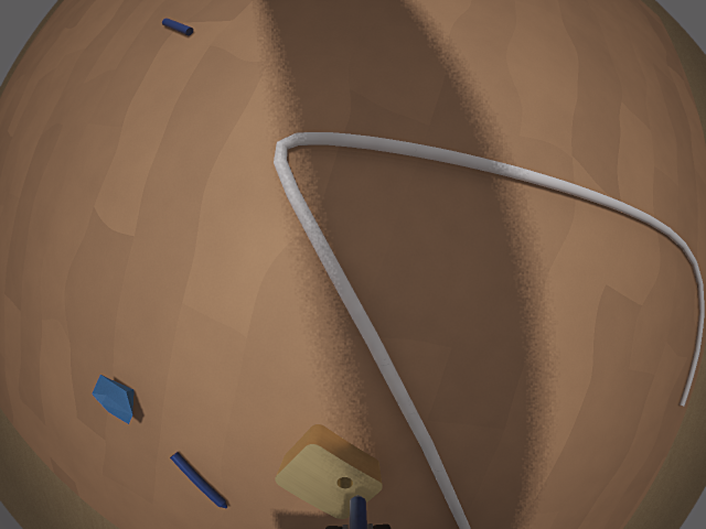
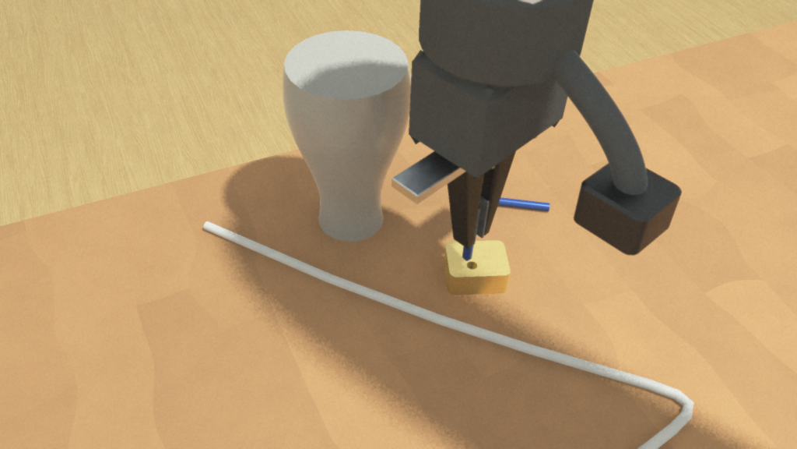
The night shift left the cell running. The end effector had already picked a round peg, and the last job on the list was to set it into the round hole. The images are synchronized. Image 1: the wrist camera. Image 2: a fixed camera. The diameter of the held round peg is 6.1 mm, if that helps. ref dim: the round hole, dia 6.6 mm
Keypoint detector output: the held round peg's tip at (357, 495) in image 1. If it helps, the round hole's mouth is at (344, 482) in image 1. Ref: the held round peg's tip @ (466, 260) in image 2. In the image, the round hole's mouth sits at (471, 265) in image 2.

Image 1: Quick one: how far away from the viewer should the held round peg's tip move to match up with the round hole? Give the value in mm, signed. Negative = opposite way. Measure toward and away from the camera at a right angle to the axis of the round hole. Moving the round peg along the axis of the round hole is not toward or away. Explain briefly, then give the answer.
Image 1: tip at (357, 495), round hole at (344, 482)
Image 2: tip at (466, 260), round hole at (471, 265)
Let g be the gap along the axis, d the offset away from image 1's camera, and s the offset to the right in image 1
s ≈ 5.2 mm
In image 1 it looks 5.3 mm out along the axis: 0.64 g + 0.77 d - 0.02 s = 5.3
In image 2 it looks -3.7 mm across the axis (right is positive): -0.78 d - 0.62 s = -3.7
Solving: g = 7.7 mm, d = 0.6 mm
Final answer: -0.6
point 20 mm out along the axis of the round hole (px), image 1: (343, 515)
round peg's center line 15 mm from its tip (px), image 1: (358, 521)
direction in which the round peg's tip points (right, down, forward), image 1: [-0.01, 0.04, 1.00]
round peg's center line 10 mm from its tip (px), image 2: (468, 249)
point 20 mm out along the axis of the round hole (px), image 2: (475, 243)
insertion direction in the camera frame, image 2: [-0.03, 0.70, 0.71]
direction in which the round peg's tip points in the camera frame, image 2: [-0.02, 0.70, 0.72]
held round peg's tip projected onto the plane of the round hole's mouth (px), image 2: (465, 268)
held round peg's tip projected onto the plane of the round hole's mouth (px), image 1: (357, 484)
